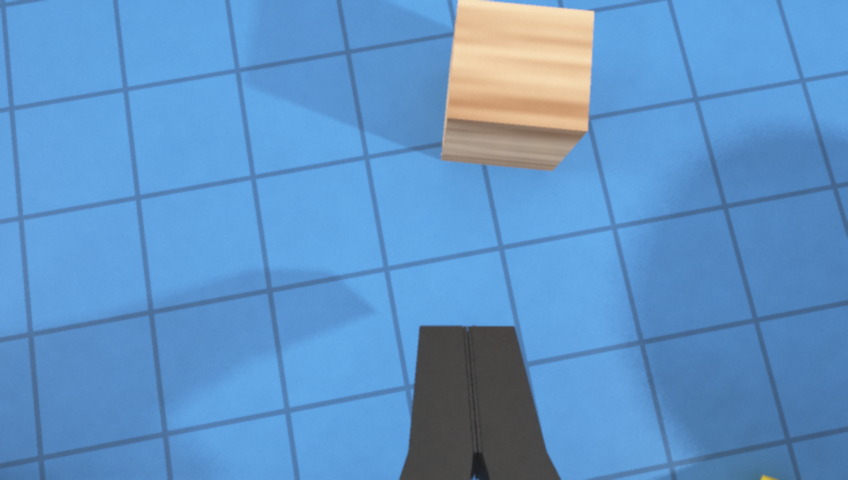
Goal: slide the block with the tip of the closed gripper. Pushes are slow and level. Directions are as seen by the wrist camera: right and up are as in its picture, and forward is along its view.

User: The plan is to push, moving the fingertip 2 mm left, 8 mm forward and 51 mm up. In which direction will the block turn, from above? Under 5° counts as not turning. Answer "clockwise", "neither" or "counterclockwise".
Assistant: clockwise
